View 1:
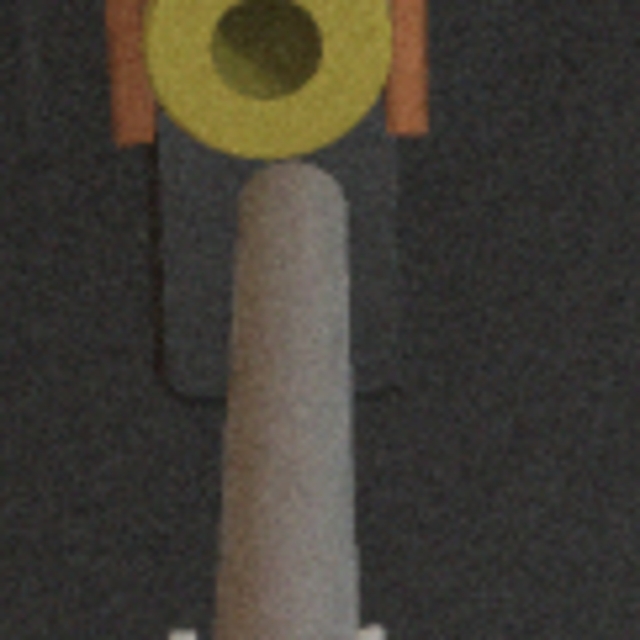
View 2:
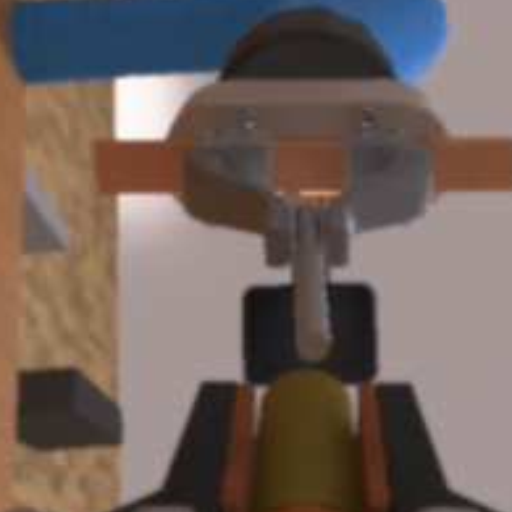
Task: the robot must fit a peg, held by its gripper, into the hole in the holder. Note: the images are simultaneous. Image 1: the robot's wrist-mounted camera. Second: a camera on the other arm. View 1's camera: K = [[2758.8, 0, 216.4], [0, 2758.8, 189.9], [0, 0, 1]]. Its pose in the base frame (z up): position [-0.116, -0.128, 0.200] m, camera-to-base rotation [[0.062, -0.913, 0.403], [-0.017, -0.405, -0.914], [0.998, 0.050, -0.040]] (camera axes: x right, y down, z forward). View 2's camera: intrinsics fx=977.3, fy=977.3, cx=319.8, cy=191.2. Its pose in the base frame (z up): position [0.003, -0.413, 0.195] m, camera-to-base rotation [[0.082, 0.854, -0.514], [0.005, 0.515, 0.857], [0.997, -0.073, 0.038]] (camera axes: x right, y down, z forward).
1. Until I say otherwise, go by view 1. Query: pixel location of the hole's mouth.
[266, 47]

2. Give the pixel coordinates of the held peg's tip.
[291, 211]

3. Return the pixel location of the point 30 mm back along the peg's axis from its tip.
[287, 514]

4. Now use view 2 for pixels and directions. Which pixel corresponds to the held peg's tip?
[313, 346]

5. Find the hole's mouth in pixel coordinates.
[306, 410]

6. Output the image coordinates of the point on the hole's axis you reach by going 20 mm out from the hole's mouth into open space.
[306, 350]

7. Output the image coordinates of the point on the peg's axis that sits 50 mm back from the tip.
[307, 242]

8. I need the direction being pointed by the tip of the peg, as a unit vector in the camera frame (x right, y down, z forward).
[0.03, 0.30, -0.95]

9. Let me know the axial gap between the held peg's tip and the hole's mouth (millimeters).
16.7 mm

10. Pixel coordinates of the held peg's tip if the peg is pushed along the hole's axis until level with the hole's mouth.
[313, 395]

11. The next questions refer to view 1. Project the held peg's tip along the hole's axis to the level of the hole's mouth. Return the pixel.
[287, 88]

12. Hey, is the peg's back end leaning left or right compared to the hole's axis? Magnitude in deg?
left, 1.2°

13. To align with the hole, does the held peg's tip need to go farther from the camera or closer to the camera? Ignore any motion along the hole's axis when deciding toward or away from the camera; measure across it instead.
closer

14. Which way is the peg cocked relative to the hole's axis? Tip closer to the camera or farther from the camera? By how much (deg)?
closer, 0.1°

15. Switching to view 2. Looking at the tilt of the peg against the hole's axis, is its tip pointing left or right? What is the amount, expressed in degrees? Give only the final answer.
right, 1.2°

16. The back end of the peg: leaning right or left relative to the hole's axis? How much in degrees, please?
left, 1.2°
